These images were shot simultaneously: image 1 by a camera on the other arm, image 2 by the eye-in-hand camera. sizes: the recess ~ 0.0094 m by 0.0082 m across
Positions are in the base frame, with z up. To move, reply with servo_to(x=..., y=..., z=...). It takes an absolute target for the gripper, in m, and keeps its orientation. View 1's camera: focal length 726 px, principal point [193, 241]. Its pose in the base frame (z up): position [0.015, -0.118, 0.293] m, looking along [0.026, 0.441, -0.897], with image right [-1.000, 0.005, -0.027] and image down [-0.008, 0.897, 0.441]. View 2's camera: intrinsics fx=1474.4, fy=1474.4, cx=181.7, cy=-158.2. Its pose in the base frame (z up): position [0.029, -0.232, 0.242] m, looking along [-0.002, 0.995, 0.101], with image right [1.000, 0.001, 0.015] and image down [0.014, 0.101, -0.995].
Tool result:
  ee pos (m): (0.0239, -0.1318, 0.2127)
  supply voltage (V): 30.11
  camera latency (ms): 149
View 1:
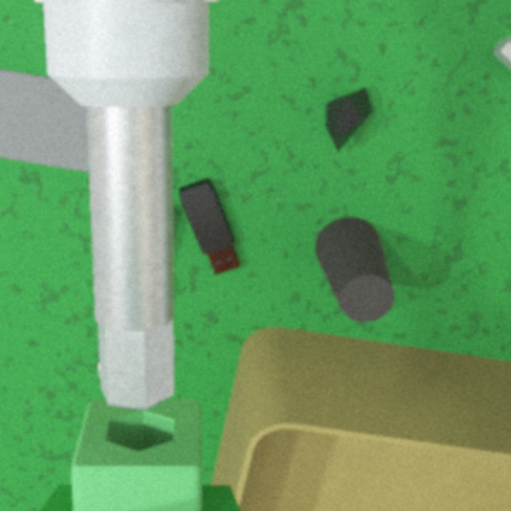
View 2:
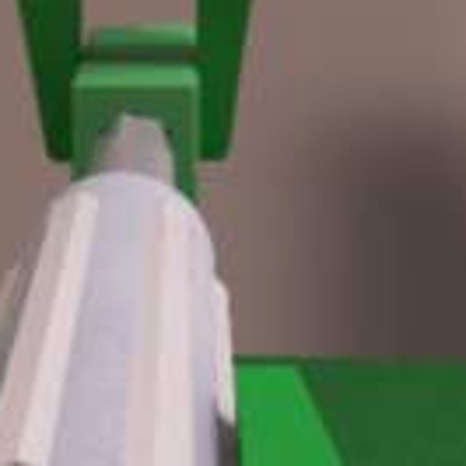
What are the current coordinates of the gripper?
(0.0239, -0.1318, 0.2127)
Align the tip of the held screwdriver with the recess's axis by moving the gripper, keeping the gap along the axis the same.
servo_to(x=0.0237, y=-0.1315, z=0.2109)
